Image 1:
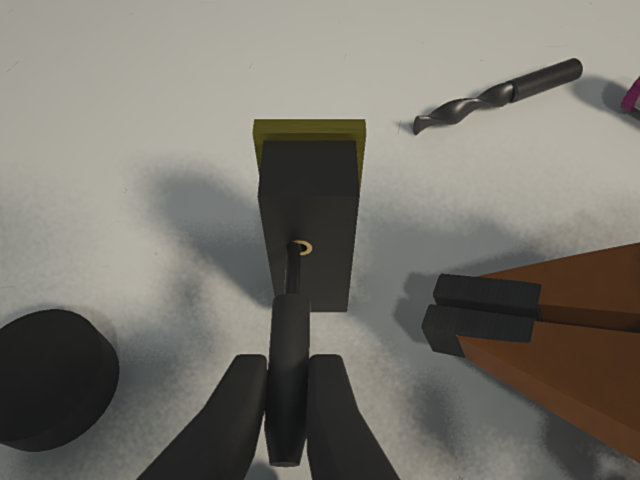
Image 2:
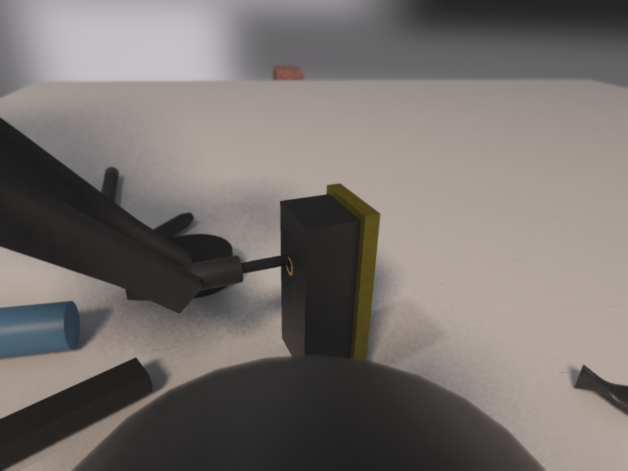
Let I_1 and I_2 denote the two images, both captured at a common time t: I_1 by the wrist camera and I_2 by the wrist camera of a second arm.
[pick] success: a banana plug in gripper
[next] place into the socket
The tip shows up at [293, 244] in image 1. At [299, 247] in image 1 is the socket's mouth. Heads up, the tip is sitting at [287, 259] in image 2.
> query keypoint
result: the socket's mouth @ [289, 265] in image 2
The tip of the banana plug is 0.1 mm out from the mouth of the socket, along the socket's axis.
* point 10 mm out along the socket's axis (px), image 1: [298, 278]
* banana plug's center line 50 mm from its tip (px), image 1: [285, 436]
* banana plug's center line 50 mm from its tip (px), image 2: [143, 287]
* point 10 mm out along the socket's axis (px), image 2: [263, 271]
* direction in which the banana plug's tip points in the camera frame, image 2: [0.92, -0.16, 0.36]
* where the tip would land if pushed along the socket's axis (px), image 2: [287, 259]
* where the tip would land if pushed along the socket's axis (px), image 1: [293, 244]
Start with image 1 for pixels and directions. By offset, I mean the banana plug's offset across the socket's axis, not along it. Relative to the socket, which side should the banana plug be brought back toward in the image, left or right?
Right
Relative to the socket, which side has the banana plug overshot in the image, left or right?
Left
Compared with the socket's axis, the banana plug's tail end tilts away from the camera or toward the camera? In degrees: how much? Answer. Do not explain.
0°
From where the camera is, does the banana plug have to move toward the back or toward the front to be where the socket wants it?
back
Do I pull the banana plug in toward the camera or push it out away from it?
Push it out away from the camera, 1.9 mm.
